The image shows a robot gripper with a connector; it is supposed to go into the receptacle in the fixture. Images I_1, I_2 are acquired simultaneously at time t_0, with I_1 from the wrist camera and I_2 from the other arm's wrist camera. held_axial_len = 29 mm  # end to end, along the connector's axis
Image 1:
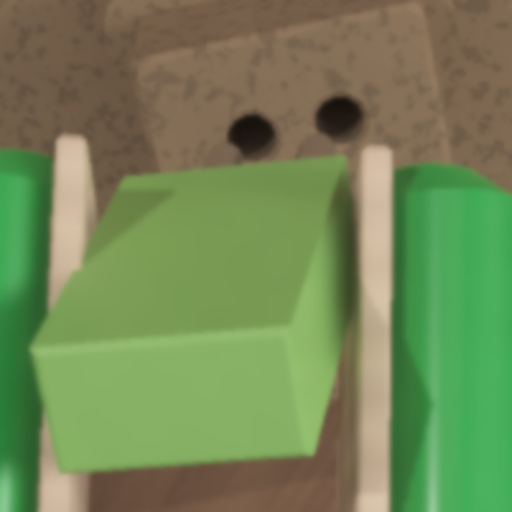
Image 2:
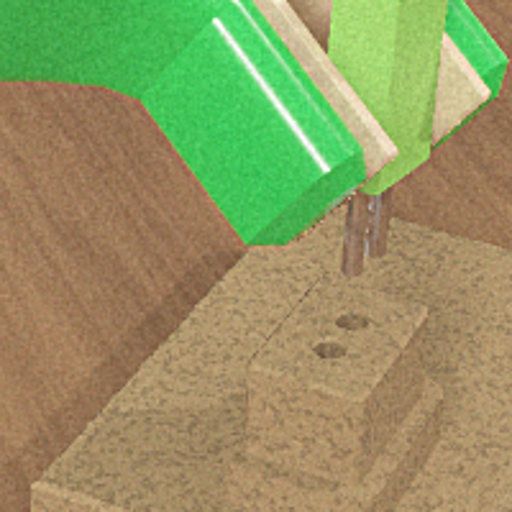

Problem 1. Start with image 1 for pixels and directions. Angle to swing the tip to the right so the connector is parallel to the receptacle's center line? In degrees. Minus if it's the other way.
-9.1

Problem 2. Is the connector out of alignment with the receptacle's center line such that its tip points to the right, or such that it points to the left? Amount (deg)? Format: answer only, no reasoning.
9.1° right

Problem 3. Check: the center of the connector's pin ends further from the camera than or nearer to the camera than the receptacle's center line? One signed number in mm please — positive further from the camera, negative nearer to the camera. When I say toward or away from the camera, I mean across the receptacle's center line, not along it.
-1.2

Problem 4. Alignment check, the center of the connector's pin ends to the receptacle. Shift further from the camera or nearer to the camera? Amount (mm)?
1.2 mm further

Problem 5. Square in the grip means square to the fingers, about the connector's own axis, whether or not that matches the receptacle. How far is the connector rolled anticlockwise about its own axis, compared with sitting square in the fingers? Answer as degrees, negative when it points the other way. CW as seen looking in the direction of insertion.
11.5

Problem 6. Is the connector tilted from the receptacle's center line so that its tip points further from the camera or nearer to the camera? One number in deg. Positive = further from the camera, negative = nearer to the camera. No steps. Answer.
-2.5

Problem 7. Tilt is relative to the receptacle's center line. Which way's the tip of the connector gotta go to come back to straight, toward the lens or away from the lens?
Away

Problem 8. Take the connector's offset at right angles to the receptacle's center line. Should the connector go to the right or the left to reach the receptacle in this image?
The right
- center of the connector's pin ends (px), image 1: (271, 155)
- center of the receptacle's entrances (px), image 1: (295, 131)
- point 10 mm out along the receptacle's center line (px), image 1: (299, 189)
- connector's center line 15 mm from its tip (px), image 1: (225, 269)
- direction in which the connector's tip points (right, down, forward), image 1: [0.13, -0.46, 0.88]
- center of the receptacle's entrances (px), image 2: (340, 333)
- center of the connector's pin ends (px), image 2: (363, 262)
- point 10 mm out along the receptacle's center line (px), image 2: (345, 242)
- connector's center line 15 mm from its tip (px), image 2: (379, 108)
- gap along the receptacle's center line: 7.7 mm
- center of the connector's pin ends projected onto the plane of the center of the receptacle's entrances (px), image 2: (359, 330)
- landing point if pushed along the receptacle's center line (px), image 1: (269, 112)

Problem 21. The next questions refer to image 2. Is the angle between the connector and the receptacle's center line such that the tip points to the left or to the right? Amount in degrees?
2.5° left

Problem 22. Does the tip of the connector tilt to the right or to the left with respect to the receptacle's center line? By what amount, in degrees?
2.5° left
